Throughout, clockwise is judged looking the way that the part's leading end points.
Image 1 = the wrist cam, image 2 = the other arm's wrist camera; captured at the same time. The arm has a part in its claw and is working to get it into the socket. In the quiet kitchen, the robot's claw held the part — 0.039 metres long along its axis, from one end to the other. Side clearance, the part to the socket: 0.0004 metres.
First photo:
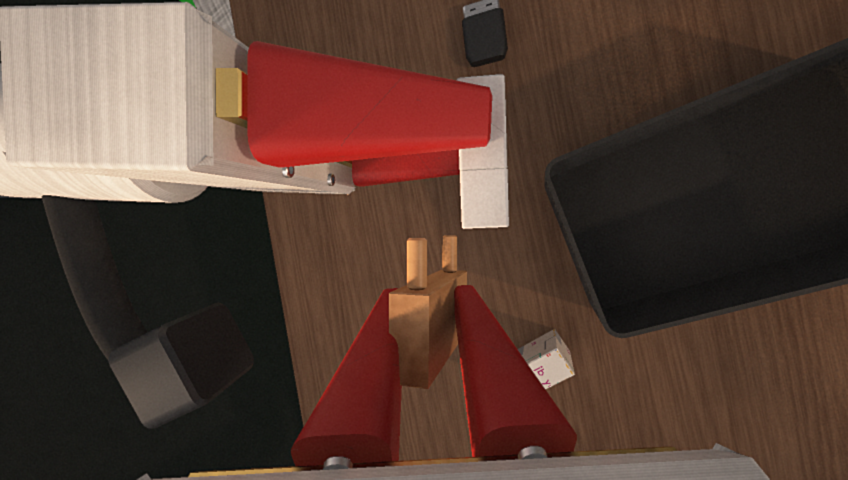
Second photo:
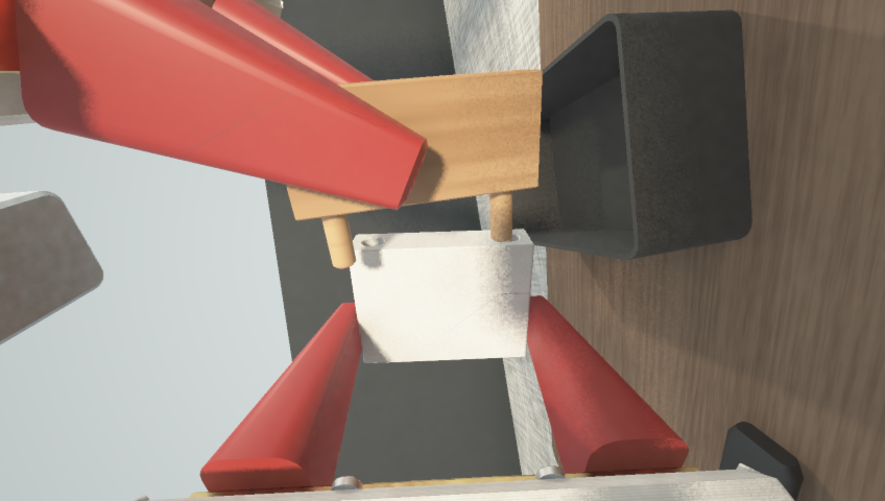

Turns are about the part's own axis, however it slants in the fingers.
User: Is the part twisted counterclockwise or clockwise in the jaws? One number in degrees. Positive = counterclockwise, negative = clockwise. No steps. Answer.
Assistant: +17.3
